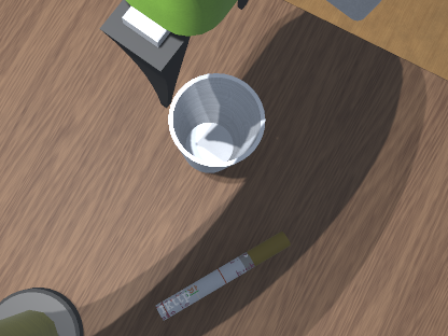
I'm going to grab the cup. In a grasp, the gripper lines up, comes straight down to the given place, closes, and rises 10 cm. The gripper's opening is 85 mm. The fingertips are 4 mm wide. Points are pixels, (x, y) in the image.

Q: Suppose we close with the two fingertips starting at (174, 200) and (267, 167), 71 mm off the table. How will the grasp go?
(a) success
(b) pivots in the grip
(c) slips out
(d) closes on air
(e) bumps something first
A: d
